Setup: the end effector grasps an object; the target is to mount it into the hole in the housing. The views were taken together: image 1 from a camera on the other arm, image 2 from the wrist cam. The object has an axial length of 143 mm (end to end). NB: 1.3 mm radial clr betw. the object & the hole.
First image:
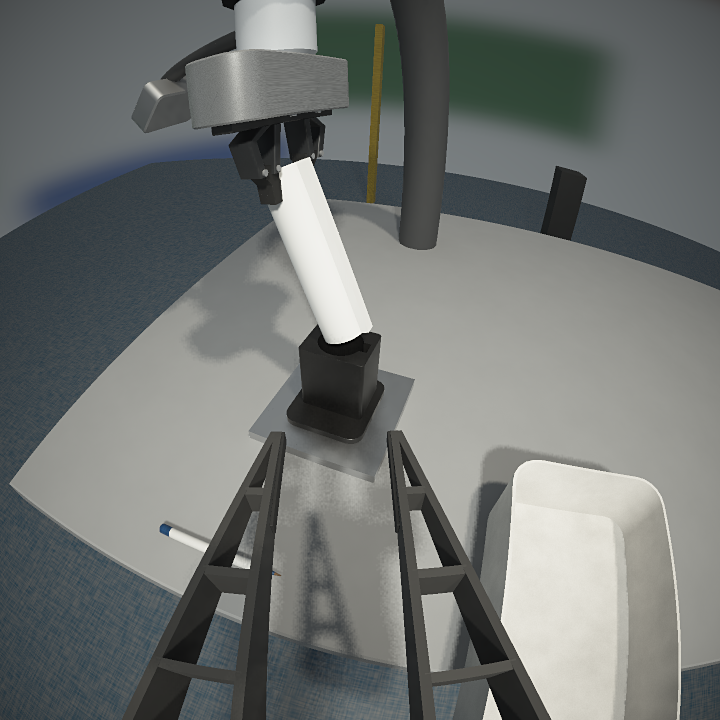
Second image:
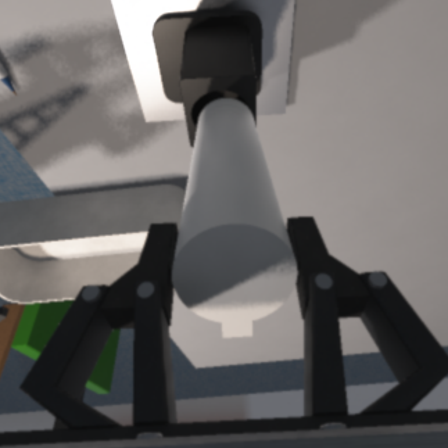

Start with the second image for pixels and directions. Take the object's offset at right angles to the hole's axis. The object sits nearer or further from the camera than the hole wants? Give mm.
Further, 2.5 mm.

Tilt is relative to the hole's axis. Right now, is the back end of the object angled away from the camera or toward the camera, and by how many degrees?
Toward the camera, 23 degrees

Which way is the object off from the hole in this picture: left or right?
right

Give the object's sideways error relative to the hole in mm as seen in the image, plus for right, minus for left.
+3.5 mm
